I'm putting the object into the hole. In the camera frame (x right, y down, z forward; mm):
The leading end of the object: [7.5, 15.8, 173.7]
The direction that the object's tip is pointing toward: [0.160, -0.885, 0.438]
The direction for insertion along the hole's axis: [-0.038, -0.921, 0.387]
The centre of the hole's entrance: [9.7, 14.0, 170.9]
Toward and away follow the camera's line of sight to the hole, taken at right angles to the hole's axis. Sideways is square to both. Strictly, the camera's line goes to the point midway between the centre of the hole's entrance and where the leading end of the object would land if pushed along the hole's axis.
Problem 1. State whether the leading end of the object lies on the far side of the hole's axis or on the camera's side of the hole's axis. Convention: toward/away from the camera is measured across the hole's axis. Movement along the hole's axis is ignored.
Far side
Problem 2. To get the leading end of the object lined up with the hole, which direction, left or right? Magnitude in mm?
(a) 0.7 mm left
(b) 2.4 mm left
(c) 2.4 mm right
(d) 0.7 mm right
c
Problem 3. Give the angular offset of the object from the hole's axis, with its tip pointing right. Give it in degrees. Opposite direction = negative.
11
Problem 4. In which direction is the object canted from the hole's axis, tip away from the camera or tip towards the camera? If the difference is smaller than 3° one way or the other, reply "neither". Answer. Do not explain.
Away
